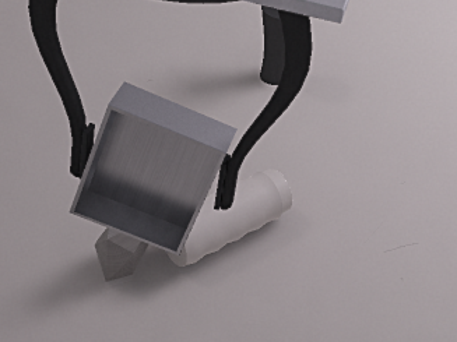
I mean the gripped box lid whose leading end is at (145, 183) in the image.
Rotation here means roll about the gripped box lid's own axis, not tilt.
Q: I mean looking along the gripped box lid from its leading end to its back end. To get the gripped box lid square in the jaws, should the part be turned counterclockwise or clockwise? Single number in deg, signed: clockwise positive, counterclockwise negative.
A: -13

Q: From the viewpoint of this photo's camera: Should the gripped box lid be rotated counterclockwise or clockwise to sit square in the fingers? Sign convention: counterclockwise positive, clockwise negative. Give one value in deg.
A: 13

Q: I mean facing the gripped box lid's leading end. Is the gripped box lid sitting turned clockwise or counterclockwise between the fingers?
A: clockwise

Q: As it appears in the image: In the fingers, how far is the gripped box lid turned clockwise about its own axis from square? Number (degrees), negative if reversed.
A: 13
